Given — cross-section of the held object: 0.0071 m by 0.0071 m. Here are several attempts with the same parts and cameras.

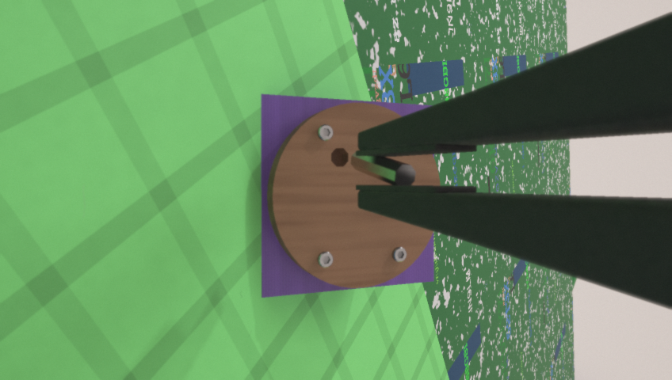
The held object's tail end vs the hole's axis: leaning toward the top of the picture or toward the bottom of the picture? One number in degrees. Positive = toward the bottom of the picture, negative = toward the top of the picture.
11
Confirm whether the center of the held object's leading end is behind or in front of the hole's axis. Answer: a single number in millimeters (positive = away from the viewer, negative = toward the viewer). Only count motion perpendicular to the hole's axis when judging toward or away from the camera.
0
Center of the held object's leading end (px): (359, 159)
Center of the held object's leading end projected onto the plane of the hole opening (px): (339, 161)

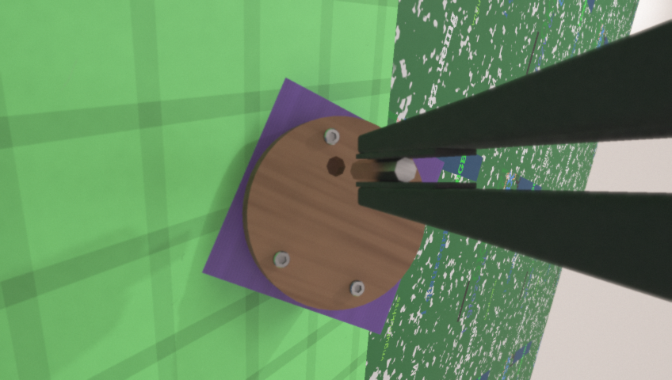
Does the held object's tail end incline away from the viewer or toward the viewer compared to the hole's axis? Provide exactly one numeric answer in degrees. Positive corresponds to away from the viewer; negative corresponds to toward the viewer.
1
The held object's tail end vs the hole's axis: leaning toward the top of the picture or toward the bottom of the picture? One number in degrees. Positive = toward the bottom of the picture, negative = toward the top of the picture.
1
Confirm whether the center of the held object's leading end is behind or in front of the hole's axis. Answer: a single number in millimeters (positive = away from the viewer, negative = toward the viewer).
4
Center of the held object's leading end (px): (359, 170)
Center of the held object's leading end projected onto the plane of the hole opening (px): (345, 171)

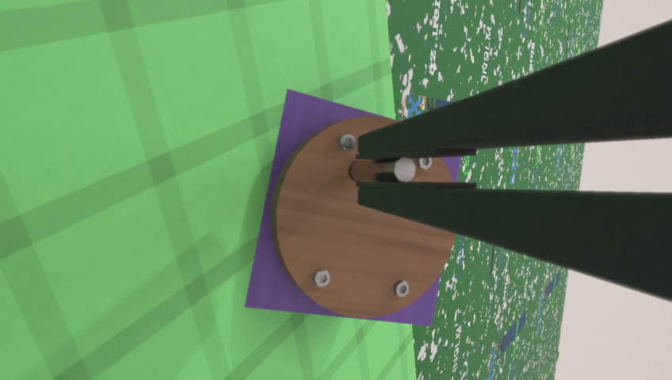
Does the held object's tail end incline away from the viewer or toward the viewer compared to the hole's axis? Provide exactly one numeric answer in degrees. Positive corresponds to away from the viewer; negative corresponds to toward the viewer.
0
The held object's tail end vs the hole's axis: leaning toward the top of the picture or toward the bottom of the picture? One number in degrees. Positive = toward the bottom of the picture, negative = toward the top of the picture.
0
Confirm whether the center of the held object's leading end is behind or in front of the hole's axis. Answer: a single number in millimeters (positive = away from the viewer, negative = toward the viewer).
0
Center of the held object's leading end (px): (360, 171)
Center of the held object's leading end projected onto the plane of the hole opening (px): (357, 171)

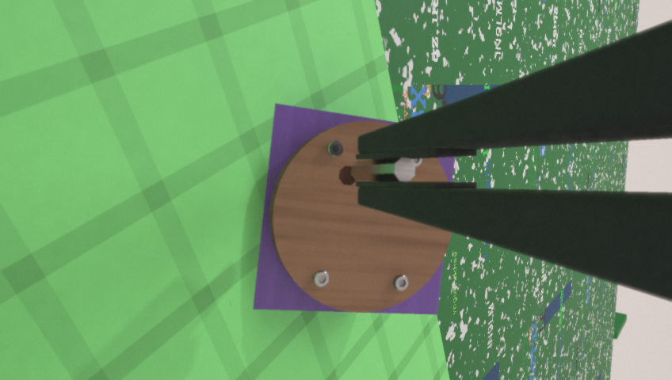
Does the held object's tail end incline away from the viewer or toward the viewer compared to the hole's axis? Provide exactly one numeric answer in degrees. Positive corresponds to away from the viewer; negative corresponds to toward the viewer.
6
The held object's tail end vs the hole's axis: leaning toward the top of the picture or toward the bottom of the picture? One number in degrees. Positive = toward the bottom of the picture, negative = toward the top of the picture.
-1
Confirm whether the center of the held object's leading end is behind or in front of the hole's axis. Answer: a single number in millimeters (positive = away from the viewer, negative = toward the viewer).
1
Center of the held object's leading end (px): (360, 171)
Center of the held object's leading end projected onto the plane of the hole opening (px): (349, 170)
